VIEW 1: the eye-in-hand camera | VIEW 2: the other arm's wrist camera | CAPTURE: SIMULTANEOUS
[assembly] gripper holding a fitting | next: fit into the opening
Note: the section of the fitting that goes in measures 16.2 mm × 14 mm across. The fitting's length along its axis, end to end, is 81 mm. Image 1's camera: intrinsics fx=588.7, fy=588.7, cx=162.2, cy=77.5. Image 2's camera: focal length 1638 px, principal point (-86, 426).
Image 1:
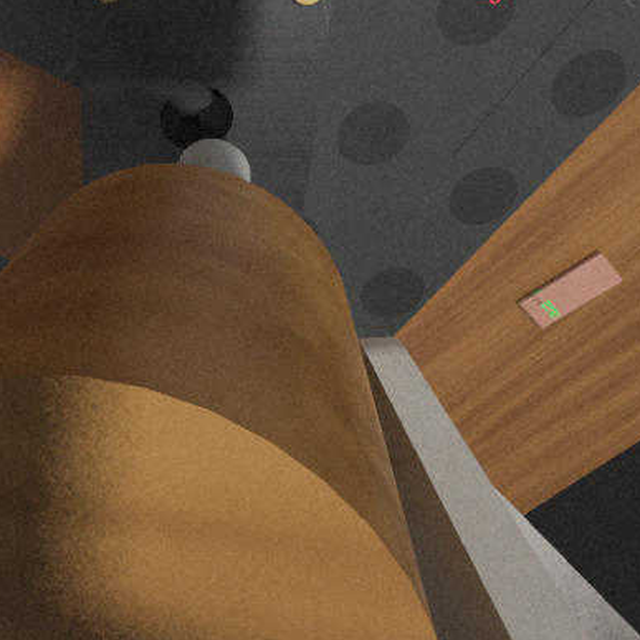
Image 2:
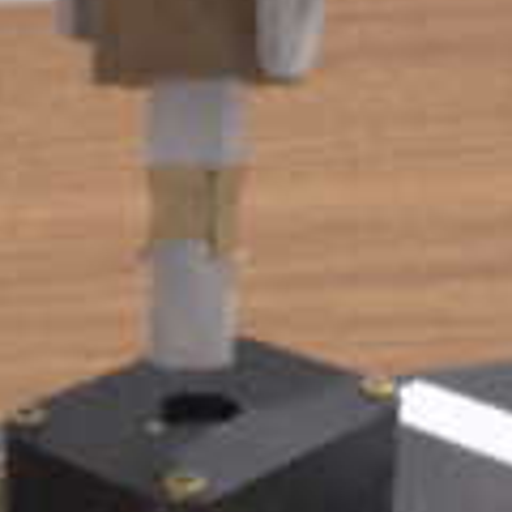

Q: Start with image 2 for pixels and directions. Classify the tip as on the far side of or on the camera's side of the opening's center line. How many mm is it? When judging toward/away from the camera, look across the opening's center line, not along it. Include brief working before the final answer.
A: Image 2: tip at (190, 364), opening at (200, 408)
Image 1: tip at (213, 173), opening at (196, 118)
Let g be the gap along the axis, d the offset away from image 2's camera, and s the offset to the right in image 2
s ≈ -2.0 mm
In image 2 it looks 7.5 mm out along the axis: 0.91 g + 0.41 d = 7.5
In image 1 it looks 10.7 mm out along the axis: 0.46 g - 0.79 d - 0.39 s = 10.7
Solving: g = 11.0 mm, d = -6.1 mm
=> 6.1 mm to the camera's side

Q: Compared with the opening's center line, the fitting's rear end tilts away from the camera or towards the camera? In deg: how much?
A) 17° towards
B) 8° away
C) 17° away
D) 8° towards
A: C

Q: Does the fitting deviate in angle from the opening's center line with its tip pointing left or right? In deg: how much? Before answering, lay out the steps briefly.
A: Tip at (190, 364)
50 mm back along its center line: (196, 71)
If it were straight, that would be at (202, 78)
The difference has a component of 6.1 px left
At about 6.13 px/mm, that's 6.1 / 6.13 = 1.0 mm
Its rear end leans asin(1.0 / 50) = 1° that way, so its tip points right
=> 1° right
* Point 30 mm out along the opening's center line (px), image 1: (214, 207)
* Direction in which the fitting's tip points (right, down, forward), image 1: [0.16, -0.17, 0.97]
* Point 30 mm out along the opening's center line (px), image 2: (207, 249)
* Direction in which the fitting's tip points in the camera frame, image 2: [0.00, 0.99, 0.14]
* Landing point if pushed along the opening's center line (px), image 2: (188, 421)
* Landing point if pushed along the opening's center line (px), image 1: (206, 144)
